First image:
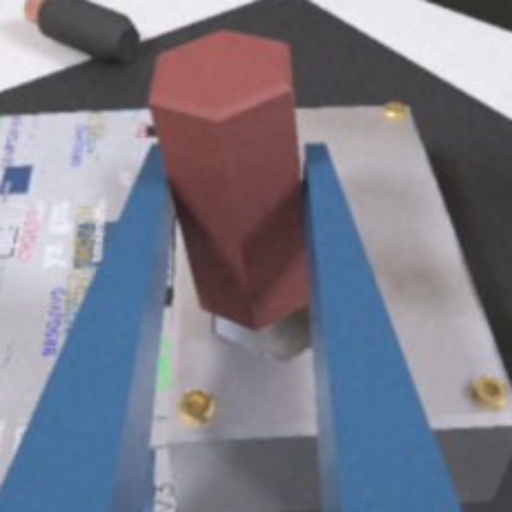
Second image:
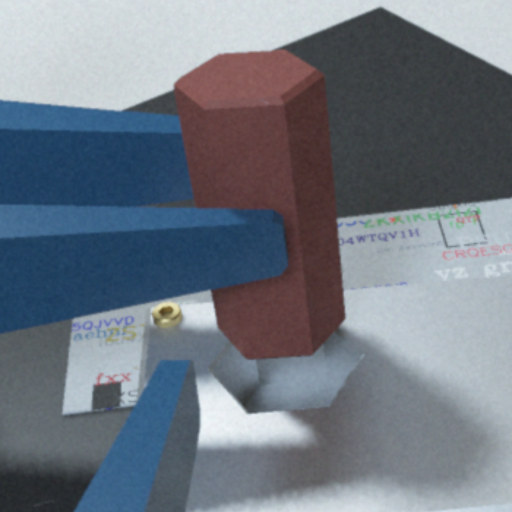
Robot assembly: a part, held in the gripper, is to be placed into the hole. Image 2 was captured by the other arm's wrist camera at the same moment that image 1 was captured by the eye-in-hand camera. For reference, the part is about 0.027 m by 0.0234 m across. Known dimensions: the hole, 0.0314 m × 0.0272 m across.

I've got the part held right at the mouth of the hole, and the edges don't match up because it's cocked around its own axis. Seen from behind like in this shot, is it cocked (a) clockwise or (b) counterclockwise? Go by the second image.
a
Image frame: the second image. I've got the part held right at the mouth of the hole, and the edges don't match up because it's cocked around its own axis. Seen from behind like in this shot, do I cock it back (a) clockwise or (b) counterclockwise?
b
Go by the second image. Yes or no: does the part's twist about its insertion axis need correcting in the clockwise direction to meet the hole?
No
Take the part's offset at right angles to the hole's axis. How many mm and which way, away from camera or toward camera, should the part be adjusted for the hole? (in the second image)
4 mm toward the camera.
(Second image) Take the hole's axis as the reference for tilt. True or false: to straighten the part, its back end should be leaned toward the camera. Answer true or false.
true
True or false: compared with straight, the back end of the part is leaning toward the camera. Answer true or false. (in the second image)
false
